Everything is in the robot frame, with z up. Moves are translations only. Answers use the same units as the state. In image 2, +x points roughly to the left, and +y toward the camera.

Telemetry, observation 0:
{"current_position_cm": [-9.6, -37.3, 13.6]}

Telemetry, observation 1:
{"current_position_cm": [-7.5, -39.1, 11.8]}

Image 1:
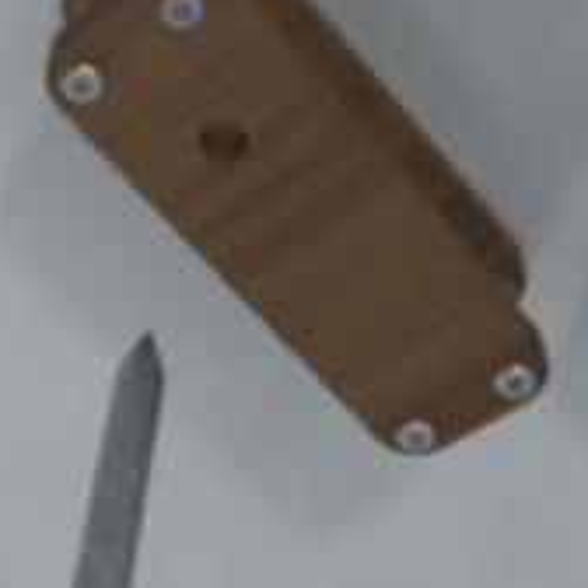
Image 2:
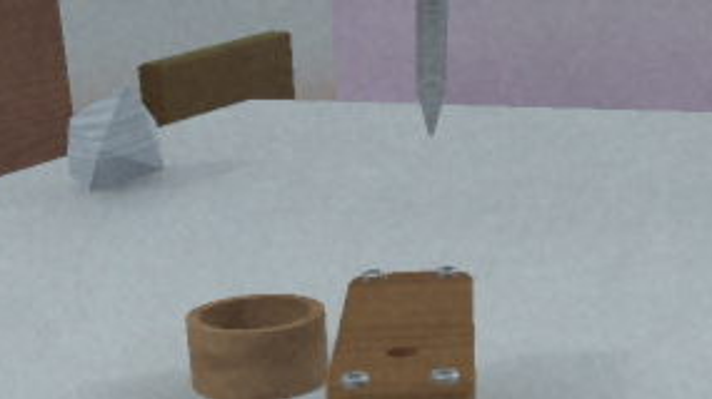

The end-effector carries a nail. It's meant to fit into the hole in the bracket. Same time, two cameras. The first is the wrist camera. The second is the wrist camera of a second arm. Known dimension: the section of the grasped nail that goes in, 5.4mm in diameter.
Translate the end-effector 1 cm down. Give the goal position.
[-7.5, -39.1, 10.8]
